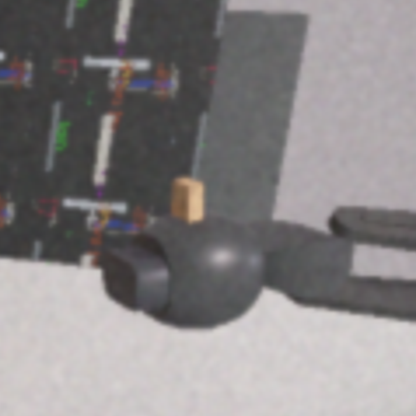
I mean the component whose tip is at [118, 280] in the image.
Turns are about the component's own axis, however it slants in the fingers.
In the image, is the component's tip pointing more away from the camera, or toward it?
Toward
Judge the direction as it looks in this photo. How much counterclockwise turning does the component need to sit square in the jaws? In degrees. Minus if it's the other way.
-29.8
